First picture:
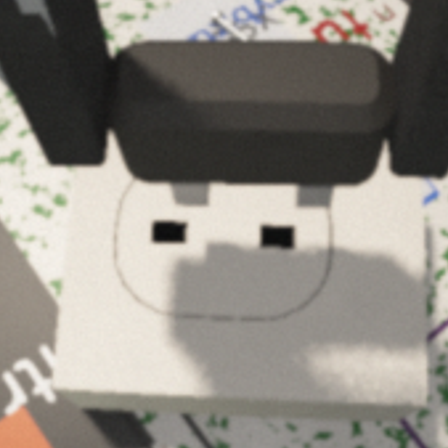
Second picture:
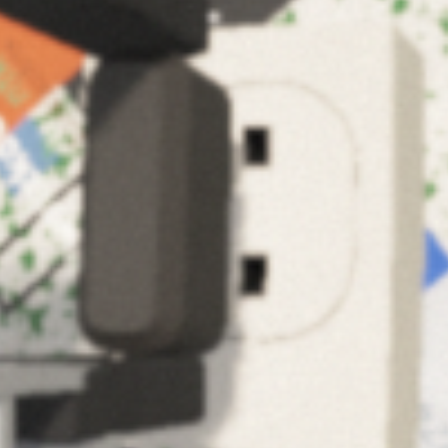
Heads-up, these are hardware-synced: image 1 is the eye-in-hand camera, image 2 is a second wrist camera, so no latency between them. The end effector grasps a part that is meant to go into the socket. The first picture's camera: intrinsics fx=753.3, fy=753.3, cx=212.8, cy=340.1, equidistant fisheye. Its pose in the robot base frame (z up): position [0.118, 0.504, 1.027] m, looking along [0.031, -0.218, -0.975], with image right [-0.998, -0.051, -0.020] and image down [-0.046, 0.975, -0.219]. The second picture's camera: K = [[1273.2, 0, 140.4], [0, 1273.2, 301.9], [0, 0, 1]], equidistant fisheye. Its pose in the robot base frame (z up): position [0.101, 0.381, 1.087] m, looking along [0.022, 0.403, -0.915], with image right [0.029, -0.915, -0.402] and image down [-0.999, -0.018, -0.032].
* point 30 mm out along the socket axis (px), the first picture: [221, 170]
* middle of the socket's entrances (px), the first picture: [223, 234]
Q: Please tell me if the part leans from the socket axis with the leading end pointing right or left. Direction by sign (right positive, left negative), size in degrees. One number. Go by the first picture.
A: 2
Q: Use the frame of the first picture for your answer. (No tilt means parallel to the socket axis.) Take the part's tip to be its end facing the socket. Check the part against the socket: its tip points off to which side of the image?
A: Right
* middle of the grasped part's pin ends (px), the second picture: [230, 235]
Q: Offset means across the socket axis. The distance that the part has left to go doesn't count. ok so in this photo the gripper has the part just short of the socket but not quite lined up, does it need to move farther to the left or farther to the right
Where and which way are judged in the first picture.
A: farther to the left
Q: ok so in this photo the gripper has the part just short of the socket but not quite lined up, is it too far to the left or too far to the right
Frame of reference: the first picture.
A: too far to the right
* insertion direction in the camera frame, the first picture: [0.02, 0.22, 0.98]
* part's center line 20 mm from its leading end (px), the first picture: [251, 146]
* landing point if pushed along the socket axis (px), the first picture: [250, 229]
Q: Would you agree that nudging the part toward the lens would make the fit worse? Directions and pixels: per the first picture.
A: No
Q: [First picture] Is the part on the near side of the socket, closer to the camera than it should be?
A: No
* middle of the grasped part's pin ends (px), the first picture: [252, 198]
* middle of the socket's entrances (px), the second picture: [255, 210]
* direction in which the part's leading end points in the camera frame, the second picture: [0.39, 0.07, 0.92]
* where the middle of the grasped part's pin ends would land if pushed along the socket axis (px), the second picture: [262, 242]
